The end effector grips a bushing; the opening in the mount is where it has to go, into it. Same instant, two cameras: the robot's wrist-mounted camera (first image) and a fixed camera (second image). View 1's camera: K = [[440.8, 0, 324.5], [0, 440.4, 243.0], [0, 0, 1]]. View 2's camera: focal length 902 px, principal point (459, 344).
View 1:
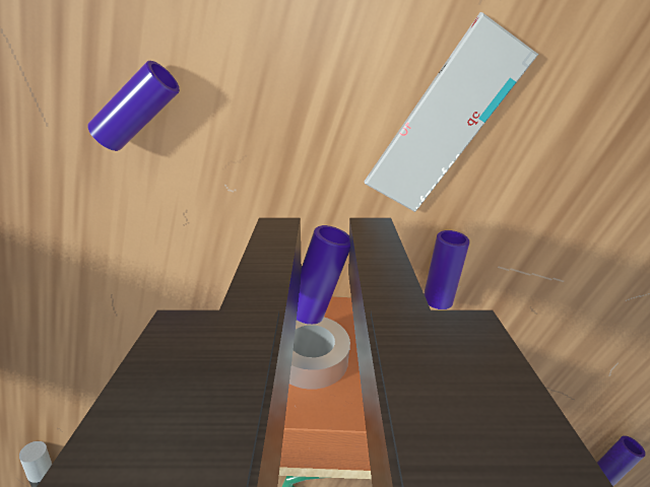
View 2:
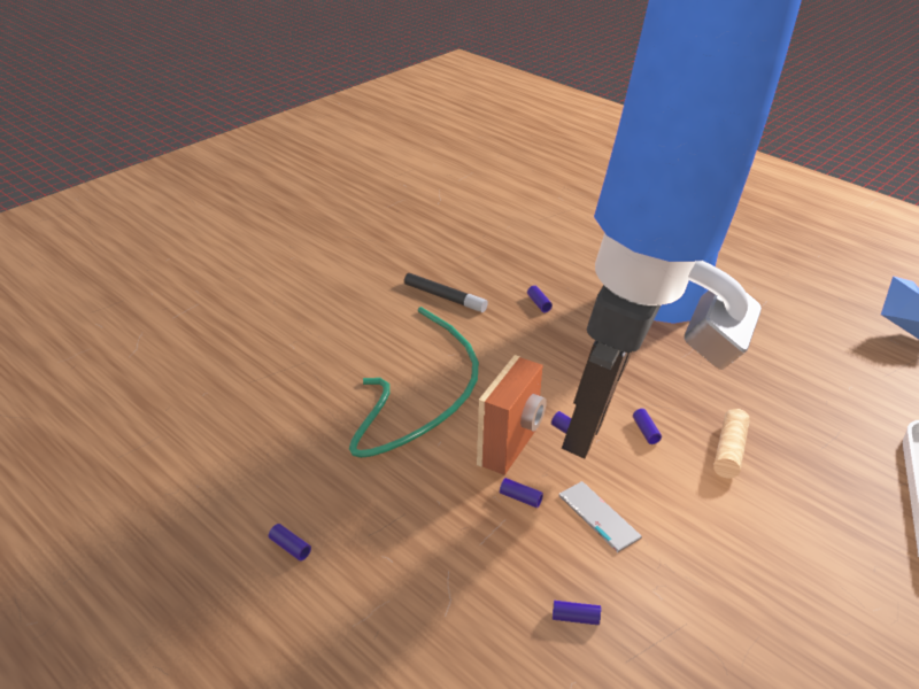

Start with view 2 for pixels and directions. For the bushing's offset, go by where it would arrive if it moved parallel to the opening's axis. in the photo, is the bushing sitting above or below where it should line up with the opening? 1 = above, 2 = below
1
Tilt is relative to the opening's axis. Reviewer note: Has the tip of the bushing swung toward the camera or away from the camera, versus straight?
The tip has swung 8° away from the camera.
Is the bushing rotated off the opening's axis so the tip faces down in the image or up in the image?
Up
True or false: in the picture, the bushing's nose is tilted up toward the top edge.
True
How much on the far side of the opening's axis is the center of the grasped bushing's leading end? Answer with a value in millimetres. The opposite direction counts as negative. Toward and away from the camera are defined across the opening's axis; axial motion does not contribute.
+1.9
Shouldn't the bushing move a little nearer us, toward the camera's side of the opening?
Yes
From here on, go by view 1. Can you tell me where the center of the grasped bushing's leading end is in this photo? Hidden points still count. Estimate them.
(305, 311)
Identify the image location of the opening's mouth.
(311, 340)
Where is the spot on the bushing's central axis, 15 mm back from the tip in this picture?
(319, 275)
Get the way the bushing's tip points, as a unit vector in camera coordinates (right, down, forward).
[-0.30, 0.84, 0.45]
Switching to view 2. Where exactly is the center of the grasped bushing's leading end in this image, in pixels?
(555, 418)
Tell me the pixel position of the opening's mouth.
(539, 414)
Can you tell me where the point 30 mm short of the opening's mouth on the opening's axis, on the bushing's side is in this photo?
(576, 427)
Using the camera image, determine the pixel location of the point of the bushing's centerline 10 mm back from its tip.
(566, 424)
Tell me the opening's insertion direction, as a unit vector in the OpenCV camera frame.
[-0.88, -0.30, 0.37]
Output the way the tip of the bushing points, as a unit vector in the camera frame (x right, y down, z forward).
[-0.74, -0.46, 0.50]
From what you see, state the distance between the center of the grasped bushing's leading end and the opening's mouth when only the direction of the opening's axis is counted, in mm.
12.6
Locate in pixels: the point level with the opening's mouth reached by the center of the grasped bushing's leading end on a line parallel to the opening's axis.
(540, 412)
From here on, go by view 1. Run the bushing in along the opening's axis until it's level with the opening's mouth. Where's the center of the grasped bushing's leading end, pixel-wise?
(304, 340)
